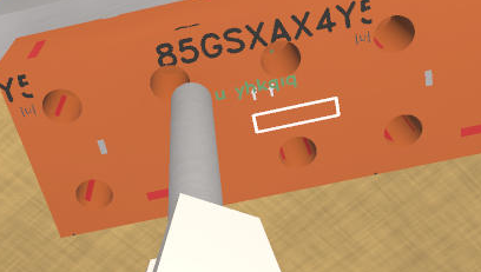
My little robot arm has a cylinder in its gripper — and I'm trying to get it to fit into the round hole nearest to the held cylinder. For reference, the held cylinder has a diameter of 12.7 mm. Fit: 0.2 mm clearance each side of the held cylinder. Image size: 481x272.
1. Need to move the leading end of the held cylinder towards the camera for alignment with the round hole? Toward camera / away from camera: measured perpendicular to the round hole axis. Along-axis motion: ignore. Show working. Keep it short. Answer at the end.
Tip at [191, 100], round hole at [170, 83]
Gap along the axis ≈ 8.2 mm
Pushed straight in, it lands at [190, 88]
Its miss has a component of 5.4 px away from the camera
Scale that way ≈ 2.73 px/mm
Offset = 5.4 / 2.73 = 2.0 mm
=> yes
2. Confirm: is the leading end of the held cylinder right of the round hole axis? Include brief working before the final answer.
Tip at [191, 100], round hole at [170, 83]
Gap along the axis ≈ 8.2 mm
Pushed straight in, it lands at [190, 88]
Its miss has a component of 20.6 px right
Scale that way ≈ 3.06 px/mm
Offset = 20.6 / 3.06 = 6.7 mm
=> yes
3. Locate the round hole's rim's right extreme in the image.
[190, 83]
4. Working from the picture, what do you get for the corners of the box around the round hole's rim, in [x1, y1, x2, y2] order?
[150, 65, 190, 100]
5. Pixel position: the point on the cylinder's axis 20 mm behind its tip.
[192, 135]
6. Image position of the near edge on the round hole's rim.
[169, 65]
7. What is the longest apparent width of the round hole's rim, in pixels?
40
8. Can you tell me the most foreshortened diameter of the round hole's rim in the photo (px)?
36
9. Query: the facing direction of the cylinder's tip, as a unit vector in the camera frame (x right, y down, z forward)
[-0.02, -0.40, 0.92]
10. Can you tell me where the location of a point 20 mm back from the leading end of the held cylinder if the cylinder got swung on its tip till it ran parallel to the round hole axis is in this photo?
[193, 134]
